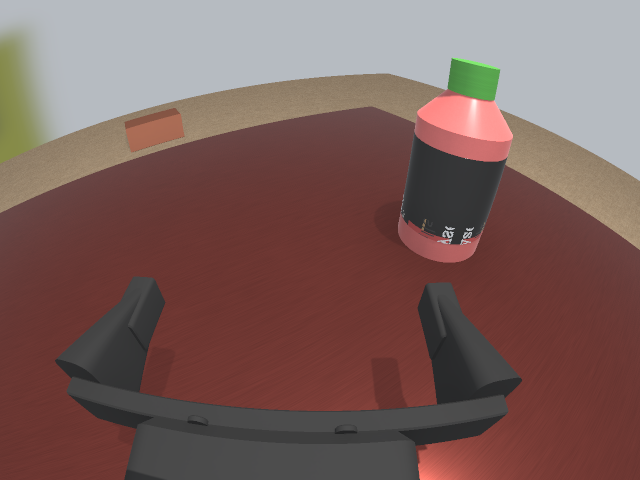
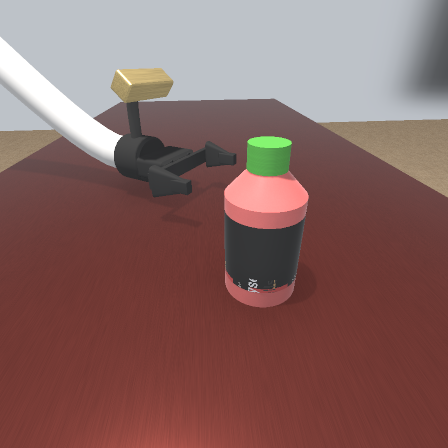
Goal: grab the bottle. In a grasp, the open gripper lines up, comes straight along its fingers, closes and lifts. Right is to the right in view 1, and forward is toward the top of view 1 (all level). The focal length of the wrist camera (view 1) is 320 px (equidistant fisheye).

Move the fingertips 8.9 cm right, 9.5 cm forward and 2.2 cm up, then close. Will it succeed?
Yes

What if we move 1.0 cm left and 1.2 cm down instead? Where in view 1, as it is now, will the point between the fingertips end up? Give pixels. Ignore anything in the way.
(262, 317)

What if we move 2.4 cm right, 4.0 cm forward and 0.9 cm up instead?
(351, 209)

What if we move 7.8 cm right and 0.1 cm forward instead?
(495, 291)

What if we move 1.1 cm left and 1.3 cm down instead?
(259, 319)
